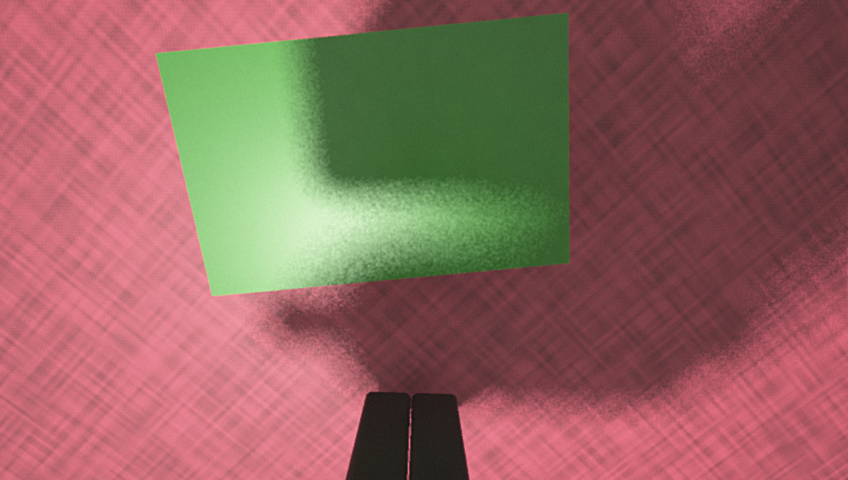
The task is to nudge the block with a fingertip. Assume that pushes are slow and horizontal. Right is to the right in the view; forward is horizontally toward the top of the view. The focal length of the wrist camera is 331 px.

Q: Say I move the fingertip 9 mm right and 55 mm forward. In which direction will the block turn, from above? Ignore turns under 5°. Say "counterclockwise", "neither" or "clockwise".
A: counterclockwise
